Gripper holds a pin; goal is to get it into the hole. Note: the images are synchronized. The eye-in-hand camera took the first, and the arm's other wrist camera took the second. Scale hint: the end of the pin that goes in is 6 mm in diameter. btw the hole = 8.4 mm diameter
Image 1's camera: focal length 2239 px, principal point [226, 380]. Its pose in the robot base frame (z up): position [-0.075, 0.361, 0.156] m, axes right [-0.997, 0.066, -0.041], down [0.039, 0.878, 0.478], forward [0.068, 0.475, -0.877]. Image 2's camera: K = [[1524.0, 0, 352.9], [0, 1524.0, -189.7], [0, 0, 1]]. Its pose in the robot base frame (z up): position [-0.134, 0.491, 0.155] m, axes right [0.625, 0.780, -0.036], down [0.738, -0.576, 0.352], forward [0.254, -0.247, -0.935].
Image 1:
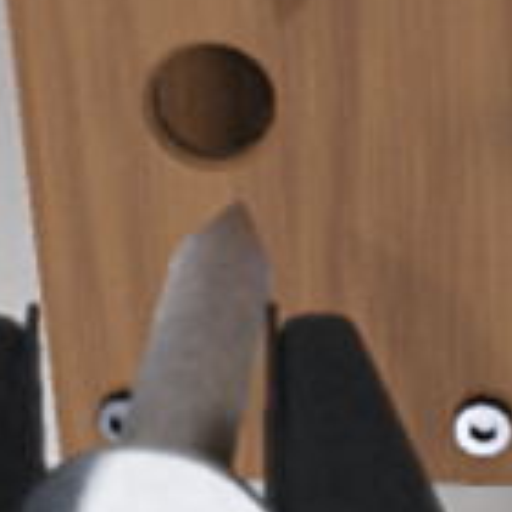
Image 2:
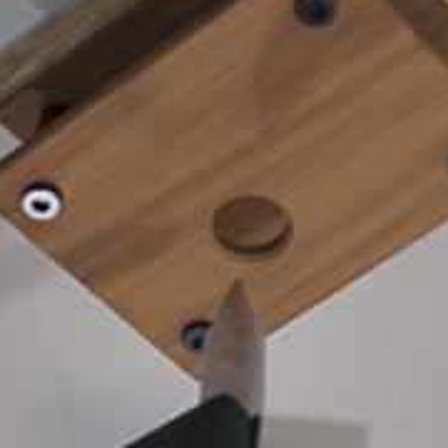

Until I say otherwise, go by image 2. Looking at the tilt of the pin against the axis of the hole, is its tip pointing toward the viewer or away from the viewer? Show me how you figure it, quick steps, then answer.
Tip at [237, 281]
10 mm back along its center line: [234, 353]
If it were straight, that would be at [233, 357]
The difference has a component of 3.6 px toward the viewer
At about 7.94 px/mm, that's 3.6 / 7.94 = 0.5 mm
Its tail end leans asin(0.5 / 10) = 3° that way, so its tip points away from the viewer
So: away

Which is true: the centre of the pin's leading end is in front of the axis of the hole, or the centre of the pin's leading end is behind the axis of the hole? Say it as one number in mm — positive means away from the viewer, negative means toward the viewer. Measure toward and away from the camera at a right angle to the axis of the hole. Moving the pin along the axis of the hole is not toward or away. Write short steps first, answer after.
Image 2: tip at [237, 281], hole at [249, 229]
Image 1: tip at [239, 206], hole at [213, 105]
Let g be the gap along the axis, d the offset away from image 2's camera, and s the offset to the right in image 2
s ≈ -1.0 mm
In image 2 it looks 5.1 mm out along the axis: 0.66 g + 0.76 d = 5.1
In image 1 it looks 3.9 mm across the axis (right is positive): -0.95 d - 0.3 s = 3.9
Solving: g = 12.1 mm, d = -3.8 mm
So: -3.8

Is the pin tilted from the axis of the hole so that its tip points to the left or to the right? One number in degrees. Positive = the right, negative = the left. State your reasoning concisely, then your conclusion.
Tip at [237, 281]
10 mm back along its center line: [234, 353]
If it were straight, that would be at [233, 357]
The difference has a component of 0.4 px to the right
At about 10.63 px/mm, that's 0.4 / 10.63 = 0.0 mm
Its tail end leans asin(0.0 / 10) = 0° that way
So: 0

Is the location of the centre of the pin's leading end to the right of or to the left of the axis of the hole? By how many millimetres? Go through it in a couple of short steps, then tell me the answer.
Tip at [237, 281], hole at [249, 229]
Gap along the axis ≈ 12.1 mm
Pushed straight in, it lands at [241, 201]
Its miss has a component of 9.3 px to the left
Scale that way ≈ 9.28 px/mm
Offset = 9.3 / 9.28 = 1.0 mm
So: left, 1.0 mm
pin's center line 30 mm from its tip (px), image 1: [171, 470]
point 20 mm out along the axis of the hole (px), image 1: [159, 233]
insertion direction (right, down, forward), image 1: [0.15, -0.48, 0.86]
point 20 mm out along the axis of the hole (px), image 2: [243, 369]
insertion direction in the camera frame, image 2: [-0.03, -0.43, 0.90]
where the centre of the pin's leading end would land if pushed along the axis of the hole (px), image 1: [266, 130]

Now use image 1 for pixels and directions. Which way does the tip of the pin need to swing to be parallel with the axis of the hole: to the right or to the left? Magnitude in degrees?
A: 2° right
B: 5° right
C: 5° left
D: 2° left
A
